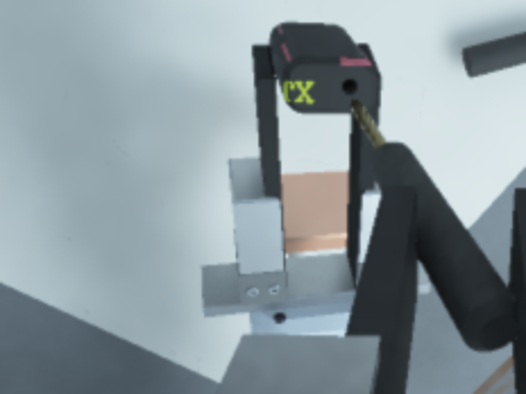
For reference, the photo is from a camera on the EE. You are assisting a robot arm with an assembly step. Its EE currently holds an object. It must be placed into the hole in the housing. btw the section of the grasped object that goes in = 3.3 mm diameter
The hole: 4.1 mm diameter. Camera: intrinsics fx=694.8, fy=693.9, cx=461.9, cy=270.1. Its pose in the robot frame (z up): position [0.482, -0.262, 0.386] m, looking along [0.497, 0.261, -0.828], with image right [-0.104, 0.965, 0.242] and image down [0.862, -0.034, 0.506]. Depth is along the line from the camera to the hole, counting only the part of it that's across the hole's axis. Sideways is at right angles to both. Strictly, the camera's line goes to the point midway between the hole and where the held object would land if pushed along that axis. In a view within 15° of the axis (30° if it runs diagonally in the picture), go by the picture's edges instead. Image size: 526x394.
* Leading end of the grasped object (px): (352, 99)
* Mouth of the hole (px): (349, 86)
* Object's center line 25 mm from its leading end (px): (374, 134)
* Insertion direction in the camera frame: [-0.31, -0.51, 0.80]
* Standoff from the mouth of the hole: 11.9 mm
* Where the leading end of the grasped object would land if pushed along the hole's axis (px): (344, 86)
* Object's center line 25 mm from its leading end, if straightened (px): (371, 132)
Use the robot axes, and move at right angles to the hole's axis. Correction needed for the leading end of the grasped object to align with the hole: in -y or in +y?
+y
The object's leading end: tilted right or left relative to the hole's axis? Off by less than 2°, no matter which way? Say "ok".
ok
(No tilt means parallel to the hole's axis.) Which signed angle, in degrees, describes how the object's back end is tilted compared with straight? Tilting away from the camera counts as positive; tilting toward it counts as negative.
+2.0°
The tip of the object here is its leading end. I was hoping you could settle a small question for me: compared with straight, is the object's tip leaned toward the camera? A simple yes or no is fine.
Yes
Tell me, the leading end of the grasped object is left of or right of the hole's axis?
Left
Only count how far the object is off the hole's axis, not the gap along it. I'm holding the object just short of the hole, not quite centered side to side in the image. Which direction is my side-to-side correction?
Rightward.
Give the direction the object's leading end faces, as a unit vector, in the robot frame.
[-0.03, -0.10, -0.99]
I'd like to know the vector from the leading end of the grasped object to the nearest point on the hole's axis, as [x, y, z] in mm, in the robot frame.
[-0.1, 1.3, -0.1]
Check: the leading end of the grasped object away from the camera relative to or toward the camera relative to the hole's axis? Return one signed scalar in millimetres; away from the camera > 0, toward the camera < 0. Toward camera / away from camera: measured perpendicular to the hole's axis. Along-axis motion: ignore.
-0.6
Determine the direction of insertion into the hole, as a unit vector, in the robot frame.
[-0.01, -0.07, -1.00]
